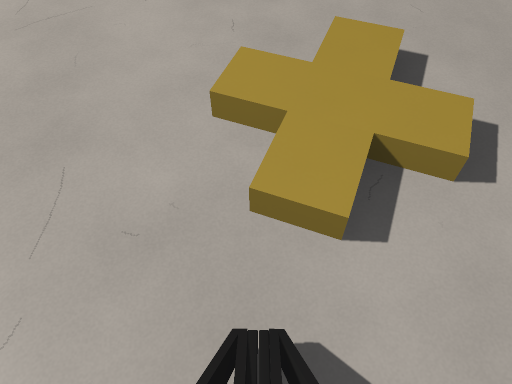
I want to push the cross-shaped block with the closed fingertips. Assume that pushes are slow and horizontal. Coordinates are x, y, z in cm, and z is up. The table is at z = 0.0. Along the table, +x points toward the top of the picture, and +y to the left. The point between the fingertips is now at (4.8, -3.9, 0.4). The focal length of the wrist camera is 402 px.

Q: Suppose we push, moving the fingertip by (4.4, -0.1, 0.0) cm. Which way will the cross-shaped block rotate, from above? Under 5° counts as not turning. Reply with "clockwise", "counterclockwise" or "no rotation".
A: clockwise
